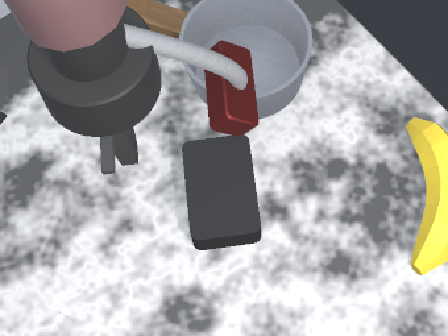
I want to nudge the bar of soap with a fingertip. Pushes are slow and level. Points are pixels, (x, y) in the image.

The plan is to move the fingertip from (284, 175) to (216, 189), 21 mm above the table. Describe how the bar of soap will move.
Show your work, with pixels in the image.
In the image, it goes mostly left.
The center of mass is at (221, 191). Projected to the push's height, it's at (220, 187).
The push's line passes through the center of mass.
Pushing left, through the center of mass, slides it with almost no turn.
Answer: It slides along with almost no turn.
